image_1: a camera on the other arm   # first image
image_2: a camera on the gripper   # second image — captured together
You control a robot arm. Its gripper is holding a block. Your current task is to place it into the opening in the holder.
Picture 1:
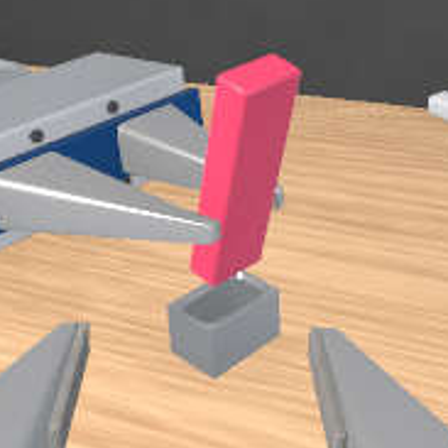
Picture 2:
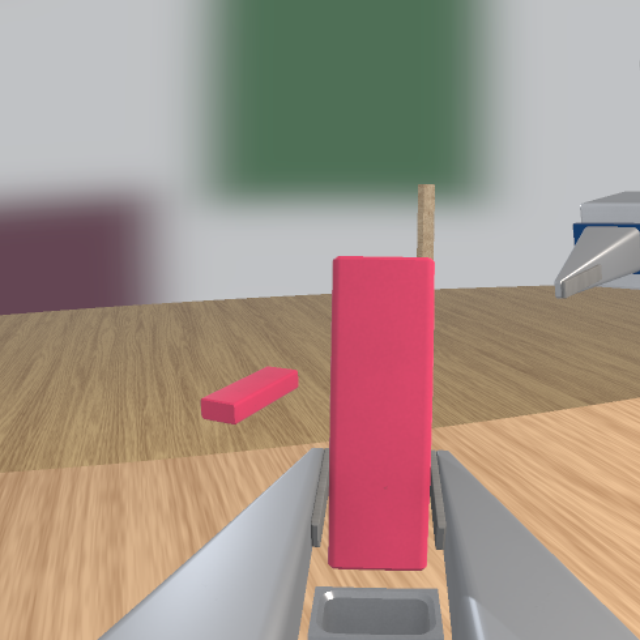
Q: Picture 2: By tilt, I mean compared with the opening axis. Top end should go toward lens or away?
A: toward
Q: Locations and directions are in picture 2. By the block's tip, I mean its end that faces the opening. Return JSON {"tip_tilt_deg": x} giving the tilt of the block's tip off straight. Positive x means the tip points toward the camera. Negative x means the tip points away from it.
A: {"tip_tilt_deg": 14}
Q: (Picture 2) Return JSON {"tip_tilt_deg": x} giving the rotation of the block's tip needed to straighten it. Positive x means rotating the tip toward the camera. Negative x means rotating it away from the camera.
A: {"tip_tilt_deg": -14}
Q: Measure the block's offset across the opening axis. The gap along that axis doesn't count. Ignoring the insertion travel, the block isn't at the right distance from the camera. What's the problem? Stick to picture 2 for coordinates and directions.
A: It's too far from the camera.
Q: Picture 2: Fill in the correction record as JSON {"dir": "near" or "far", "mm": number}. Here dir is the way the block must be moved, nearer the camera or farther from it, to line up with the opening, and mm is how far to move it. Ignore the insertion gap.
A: {"dir": "near", "mm": 1.6}
